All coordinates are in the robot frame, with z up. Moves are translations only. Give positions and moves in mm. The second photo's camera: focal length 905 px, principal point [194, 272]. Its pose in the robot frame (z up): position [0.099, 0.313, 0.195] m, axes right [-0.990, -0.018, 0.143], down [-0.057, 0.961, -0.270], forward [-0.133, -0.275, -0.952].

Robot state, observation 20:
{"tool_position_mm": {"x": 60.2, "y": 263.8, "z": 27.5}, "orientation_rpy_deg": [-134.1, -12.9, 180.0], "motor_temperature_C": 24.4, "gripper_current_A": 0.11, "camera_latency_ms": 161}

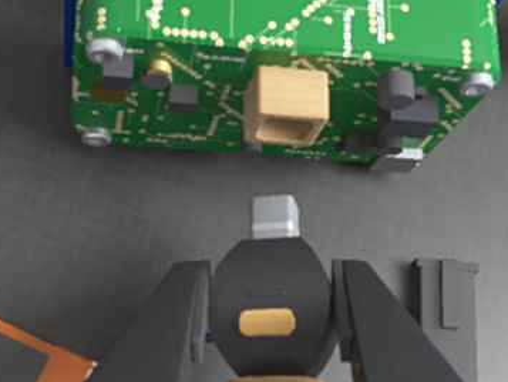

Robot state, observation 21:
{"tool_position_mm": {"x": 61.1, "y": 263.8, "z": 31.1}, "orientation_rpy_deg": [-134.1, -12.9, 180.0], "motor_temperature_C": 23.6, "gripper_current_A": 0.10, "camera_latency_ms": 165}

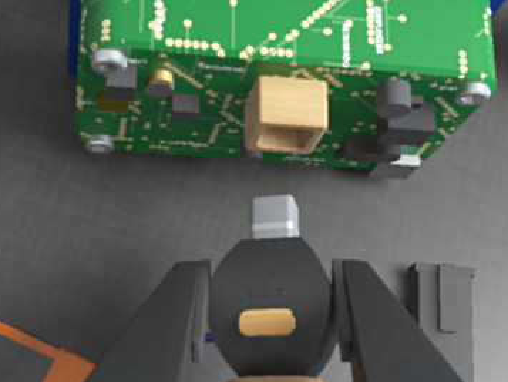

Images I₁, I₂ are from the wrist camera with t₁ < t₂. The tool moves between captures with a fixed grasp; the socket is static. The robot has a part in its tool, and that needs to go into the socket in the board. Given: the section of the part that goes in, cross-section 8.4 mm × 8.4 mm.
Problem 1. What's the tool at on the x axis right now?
61.1 mm
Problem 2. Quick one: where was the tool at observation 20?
{"x": 60.2, "y": 263.8, "z": 27.5}
